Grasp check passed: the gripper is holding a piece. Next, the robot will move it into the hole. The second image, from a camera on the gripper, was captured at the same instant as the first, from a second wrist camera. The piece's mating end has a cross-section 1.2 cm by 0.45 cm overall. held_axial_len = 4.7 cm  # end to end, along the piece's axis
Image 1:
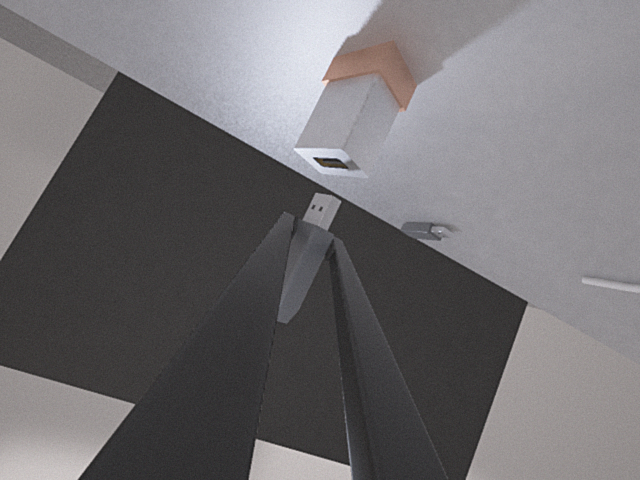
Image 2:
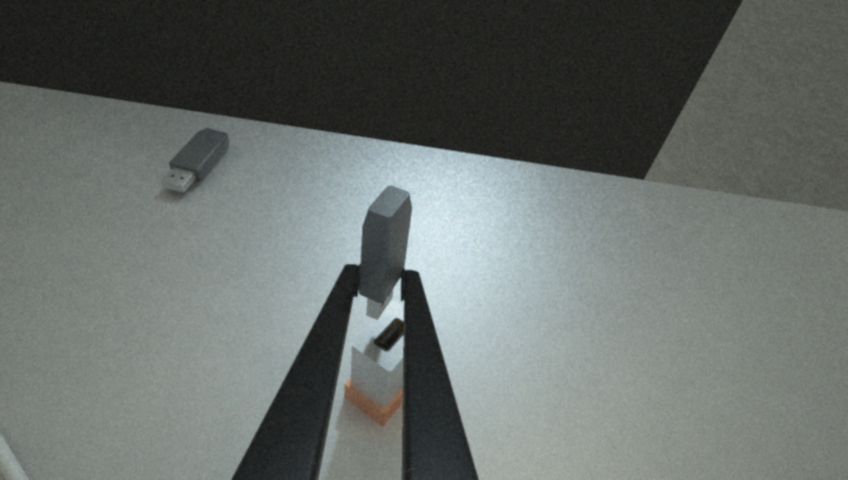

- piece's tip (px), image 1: (328, 196)
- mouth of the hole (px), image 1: (330, 162)
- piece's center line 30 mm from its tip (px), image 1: (292, 270)
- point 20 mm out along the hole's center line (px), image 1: (306, 212)
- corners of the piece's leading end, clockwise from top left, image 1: (315, 192), (332, 195), (341, 201), (324, 197)
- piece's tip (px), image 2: (379, 306)
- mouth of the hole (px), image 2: (391, 334)
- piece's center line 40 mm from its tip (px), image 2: (387, 219)
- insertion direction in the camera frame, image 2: [-0.12, 0.67, 0.73]
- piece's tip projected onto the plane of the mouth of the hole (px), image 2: (377, 322)
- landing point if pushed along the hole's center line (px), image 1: (339, 173)
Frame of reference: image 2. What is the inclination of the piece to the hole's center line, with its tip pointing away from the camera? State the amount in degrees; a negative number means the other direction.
-5
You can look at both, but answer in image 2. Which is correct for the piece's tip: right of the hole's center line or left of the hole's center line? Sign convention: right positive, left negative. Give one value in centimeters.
-0.55
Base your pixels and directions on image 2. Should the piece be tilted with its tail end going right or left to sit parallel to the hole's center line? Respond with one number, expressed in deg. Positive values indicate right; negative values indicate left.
0
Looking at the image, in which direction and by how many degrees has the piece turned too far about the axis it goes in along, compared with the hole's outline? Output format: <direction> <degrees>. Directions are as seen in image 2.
counterclockwise 11
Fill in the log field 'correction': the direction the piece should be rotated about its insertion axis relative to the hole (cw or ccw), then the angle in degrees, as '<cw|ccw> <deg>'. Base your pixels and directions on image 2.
cw 11
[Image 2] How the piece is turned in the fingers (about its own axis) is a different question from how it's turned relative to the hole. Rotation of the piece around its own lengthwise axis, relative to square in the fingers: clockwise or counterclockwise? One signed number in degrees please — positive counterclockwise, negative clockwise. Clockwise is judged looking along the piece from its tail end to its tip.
-23
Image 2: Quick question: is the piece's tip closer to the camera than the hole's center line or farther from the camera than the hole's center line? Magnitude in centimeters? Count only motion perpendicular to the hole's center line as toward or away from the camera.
farther, 0.42 cm
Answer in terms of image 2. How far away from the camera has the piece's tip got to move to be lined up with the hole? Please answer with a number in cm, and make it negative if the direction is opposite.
-0.42
